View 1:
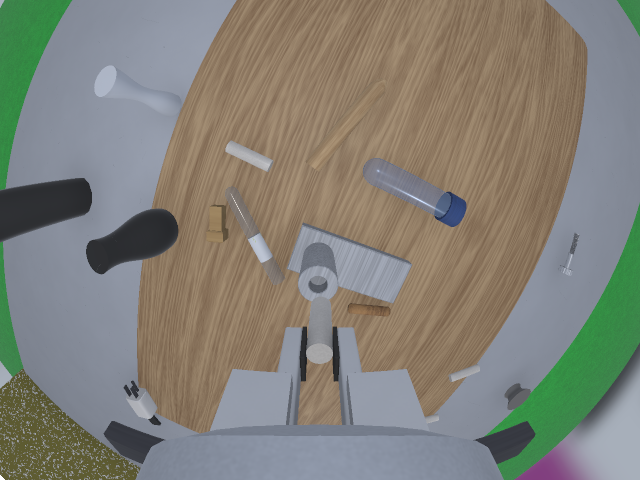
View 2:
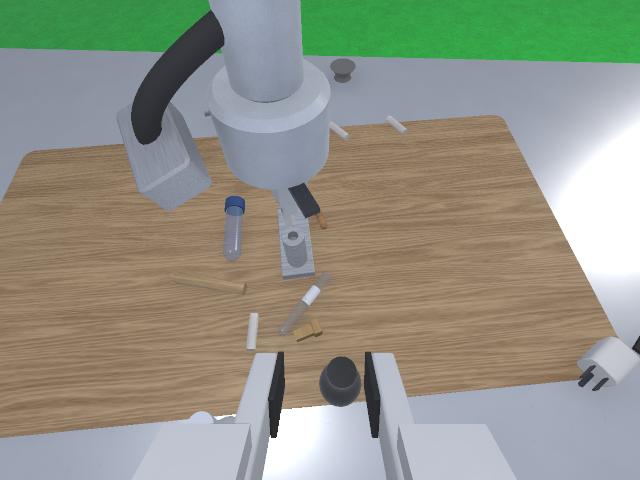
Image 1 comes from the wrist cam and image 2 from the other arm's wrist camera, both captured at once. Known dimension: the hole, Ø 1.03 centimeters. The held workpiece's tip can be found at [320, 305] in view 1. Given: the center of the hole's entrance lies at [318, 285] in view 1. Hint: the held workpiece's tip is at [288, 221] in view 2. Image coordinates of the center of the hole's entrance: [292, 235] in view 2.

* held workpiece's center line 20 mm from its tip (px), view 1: [320, 329]
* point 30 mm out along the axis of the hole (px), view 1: [317, 312]
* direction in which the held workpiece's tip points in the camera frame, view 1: [0.02, -0.25, 0.97]
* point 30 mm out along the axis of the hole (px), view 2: [289, 218]
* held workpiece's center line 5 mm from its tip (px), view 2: [288, 218]
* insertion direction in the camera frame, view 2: [0.02, 0.50, 0.86]
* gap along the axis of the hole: 25 mm
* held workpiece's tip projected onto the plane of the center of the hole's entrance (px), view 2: [291, 234]
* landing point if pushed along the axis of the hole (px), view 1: [320, 284]
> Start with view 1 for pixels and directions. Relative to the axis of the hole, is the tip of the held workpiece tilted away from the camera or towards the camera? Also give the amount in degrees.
0.1° towards
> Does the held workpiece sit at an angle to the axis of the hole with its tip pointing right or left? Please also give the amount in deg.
1.1° right
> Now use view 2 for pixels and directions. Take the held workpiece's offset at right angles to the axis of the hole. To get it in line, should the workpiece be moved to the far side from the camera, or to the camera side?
To the camera side, 1 mm.
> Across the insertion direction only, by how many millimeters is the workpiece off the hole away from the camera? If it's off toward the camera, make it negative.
+1 mm
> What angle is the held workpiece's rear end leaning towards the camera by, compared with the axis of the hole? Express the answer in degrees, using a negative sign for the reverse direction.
1.0
